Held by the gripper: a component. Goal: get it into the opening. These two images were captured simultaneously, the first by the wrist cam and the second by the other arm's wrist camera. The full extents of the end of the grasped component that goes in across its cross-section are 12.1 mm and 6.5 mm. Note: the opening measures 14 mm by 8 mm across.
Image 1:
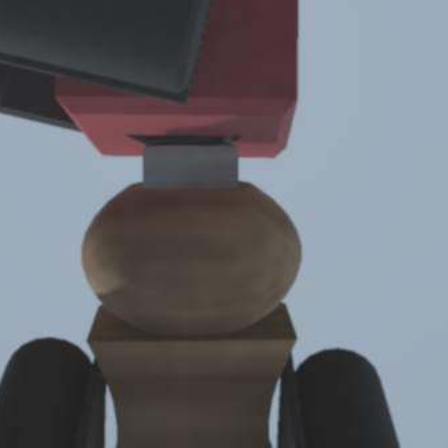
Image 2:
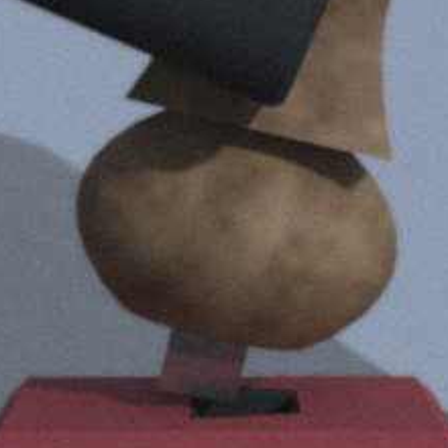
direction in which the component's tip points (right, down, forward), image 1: [-0.01, -1.00, -0.02]
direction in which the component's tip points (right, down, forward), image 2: [-0.23, 0.97, -0.03]
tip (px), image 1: (190, 143)
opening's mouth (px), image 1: (184, 140)
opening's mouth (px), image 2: (244, 401)
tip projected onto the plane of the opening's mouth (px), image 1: (190, 136)

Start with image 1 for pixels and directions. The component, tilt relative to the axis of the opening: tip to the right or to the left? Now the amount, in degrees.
2 degrees left

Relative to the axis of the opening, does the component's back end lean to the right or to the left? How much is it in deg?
2 degrees right

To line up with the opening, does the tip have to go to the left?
yes

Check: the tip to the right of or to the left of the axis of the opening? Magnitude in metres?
0.0007 m right
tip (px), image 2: (198, 387)
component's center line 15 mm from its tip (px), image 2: (238, 216)
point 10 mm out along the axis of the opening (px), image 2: (244, 283)

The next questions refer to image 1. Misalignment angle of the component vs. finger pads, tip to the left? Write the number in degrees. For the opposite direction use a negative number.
3
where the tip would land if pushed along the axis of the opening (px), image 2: (198, 399)

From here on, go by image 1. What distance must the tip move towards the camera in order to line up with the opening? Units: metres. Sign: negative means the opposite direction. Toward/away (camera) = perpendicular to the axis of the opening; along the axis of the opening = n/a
-0.0039

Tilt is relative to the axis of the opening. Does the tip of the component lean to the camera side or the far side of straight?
It leans to the camera side, by 13°.
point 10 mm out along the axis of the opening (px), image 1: (183, 216)

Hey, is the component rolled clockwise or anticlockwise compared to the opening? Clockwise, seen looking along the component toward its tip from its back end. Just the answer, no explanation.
clockwise

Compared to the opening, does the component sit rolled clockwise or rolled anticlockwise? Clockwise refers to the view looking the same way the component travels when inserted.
clockwise
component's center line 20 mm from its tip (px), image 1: (192, 298)

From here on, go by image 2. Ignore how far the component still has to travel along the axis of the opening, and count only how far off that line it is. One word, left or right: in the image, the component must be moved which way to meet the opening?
right
